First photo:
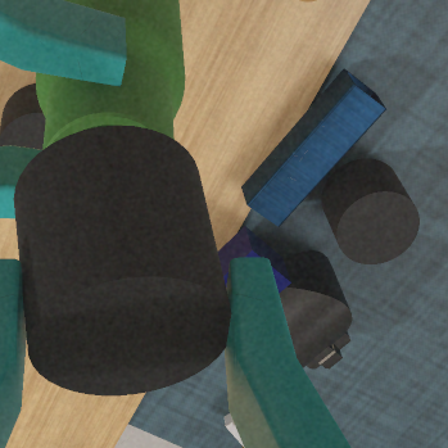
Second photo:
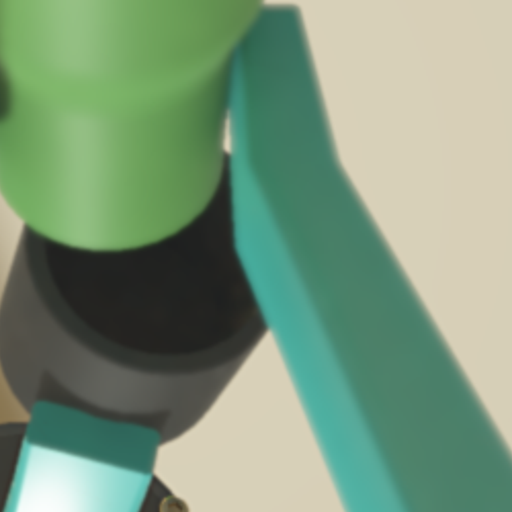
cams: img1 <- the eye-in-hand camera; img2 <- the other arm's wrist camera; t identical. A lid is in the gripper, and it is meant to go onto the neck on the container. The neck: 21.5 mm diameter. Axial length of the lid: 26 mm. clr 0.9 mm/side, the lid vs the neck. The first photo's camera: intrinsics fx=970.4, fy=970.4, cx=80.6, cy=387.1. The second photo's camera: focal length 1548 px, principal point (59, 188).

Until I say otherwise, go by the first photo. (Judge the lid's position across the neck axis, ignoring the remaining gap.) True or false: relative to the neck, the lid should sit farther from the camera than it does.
True

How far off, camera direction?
5.4 mm too close to the camera.

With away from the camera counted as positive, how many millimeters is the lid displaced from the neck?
-5.4 mm

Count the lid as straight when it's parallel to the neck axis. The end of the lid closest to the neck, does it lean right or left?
It leans left.

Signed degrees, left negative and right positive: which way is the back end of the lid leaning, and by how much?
+8°

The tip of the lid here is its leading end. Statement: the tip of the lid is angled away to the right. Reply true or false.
false

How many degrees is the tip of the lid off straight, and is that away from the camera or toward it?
11°, toward the camera
